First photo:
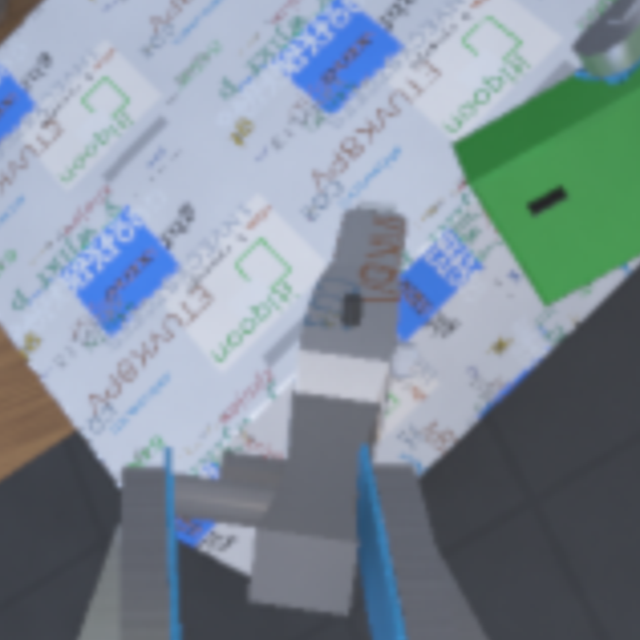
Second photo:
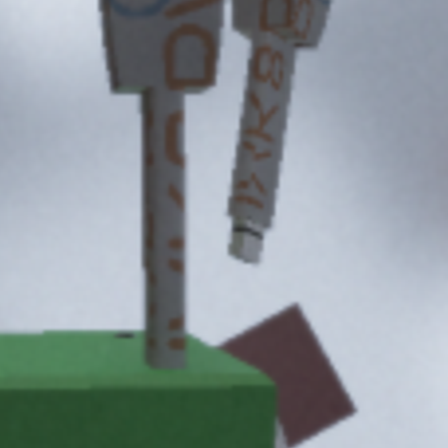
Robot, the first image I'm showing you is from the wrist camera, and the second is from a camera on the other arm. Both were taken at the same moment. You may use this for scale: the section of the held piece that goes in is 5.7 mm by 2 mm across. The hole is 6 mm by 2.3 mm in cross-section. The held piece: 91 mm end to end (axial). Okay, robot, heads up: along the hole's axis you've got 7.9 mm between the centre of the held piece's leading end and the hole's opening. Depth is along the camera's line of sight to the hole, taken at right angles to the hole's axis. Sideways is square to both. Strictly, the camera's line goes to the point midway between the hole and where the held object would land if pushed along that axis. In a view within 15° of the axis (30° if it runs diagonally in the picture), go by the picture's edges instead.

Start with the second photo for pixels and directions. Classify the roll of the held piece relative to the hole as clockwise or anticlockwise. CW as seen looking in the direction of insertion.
clockwise
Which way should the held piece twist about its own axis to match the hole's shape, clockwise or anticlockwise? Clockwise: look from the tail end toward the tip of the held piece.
anticlockwise
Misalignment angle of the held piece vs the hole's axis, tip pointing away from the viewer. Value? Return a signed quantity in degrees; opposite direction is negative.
-9
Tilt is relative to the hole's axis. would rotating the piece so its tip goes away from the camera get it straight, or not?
yes
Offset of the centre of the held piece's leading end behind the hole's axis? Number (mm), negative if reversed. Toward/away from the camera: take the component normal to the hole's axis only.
23
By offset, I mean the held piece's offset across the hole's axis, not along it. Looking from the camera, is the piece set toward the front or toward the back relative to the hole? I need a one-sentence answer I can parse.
It is set toward the back.
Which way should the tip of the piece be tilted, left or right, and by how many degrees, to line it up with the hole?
Right, 9 degrees
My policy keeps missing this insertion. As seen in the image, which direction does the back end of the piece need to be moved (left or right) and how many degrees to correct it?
Left, 9 degrees
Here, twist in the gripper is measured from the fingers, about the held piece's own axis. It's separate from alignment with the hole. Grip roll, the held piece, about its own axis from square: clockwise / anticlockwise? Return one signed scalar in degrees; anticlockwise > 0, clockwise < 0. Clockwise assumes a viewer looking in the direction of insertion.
-2
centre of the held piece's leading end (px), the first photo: (377,208)
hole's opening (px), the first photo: (547,201)
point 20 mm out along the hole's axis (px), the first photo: (577,265)
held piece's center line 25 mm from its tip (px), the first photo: (363,280)
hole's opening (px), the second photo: (125,334)
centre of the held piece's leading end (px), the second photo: (243,260)
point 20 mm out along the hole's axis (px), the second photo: (123,161)
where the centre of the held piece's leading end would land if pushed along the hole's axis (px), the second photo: (244,321)
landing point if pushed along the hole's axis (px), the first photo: (370,184)
